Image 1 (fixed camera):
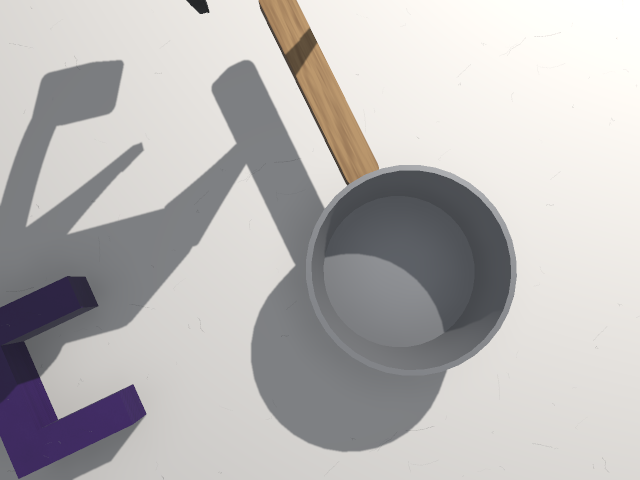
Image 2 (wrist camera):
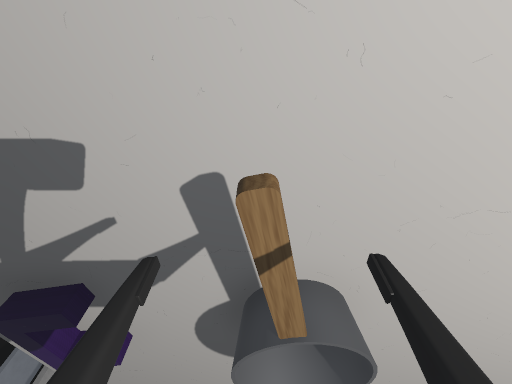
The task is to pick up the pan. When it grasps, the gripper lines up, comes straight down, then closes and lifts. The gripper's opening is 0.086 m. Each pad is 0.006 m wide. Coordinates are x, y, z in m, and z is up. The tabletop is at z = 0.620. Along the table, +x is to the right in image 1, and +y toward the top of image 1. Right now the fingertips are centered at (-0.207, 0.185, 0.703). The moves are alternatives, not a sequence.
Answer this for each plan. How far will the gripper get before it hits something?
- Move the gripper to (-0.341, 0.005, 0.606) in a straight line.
About 0.066 m
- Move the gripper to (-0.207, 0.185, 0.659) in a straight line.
All the way
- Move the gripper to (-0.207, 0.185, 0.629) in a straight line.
All the way
